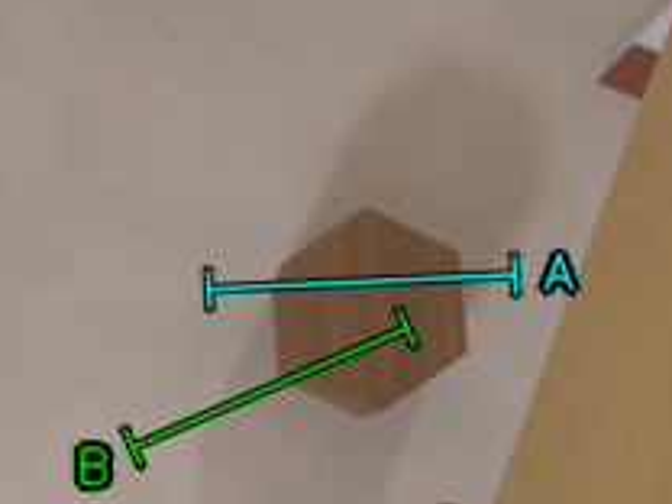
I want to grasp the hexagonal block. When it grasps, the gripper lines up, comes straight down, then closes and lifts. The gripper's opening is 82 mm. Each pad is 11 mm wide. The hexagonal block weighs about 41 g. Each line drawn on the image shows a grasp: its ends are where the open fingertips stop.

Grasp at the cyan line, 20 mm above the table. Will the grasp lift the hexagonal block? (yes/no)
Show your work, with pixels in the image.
Open fingertips: (208, 289) and (514, 274)
Way in: clear.
The fingers overlap it by 21 mm from their tips.
Width at the pads: 43 mm
Once gripped, the pads press on it head-on.
Weight: about 41 g
Center of mass: (362, 319), 11 mm horizontally from the middle of where it's gripped
The pads can hold that.
Answer: yes
